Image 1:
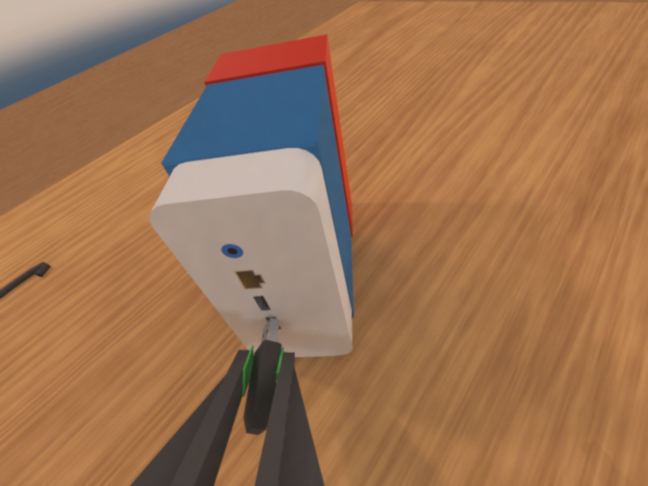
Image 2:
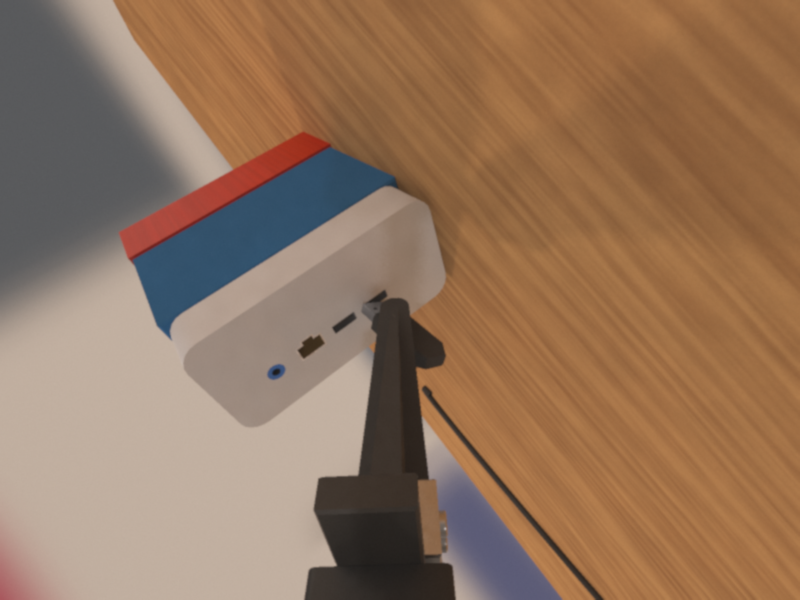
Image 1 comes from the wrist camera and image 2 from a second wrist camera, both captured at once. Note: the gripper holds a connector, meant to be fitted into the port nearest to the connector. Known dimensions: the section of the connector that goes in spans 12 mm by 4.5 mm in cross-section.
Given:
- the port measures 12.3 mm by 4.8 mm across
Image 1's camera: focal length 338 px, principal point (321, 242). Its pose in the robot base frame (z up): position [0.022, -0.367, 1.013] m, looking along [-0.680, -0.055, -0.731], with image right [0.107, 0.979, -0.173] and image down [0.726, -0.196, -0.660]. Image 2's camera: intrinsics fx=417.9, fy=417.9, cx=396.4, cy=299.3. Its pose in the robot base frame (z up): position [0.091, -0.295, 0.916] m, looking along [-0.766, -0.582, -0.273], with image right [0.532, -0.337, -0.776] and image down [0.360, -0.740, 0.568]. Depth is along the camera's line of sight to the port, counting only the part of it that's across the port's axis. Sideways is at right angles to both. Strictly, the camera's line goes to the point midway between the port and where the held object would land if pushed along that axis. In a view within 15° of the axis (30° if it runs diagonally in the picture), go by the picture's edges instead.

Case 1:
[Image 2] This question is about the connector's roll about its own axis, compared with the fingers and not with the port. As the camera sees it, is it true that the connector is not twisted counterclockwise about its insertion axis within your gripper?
Yes
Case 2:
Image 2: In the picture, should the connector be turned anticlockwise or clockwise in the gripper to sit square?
anticlockwise
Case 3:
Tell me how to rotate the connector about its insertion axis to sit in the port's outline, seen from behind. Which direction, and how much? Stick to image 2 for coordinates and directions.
Counterclockwise, 35 degrees
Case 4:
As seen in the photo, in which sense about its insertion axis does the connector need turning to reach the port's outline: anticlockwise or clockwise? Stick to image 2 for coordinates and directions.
anticlockwise
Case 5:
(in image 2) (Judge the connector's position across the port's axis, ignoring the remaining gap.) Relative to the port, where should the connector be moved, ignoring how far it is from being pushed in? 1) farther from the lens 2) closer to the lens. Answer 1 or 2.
1
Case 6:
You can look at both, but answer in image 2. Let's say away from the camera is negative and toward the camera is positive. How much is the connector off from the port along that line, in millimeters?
+1.5 mm
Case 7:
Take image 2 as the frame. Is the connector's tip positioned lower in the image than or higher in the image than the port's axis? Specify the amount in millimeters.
lower, 3.4 mm
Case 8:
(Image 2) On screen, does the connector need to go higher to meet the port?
Yes
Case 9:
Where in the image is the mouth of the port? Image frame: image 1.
(273, 323)
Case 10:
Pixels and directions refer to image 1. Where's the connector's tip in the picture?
(271, 323)
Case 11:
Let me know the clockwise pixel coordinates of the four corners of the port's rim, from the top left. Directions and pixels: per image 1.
(265, 317), (274, 316), (281, 329), (272, 329)
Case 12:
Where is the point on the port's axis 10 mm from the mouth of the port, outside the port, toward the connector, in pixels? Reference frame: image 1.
(270, 342)
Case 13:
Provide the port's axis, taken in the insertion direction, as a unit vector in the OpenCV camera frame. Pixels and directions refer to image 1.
[0.03, -0.75, 0.66]
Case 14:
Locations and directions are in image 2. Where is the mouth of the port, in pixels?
(376, 300)
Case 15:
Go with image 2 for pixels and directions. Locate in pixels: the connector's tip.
(372, 306)
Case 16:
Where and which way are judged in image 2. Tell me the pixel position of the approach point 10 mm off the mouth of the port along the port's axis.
(388, 310)
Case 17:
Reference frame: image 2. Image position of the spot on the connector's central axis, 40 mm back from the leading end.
(426, 353)
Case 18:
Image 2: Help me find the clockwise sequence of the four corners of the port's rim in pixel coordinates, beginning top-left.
(364, 304), (385, 289), (387, 296), (367, 311)
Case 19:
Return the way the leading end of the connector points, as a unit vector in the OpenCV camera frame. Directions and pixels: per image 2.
[-0.57, -0.46, 0.68]
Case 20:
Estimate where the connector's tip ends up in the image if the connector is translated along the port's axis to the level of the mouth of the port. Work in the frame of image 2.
(369, 304)
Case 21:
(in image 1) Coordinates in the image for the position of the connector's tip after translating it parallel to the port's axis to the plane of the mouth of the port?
(271, 319)
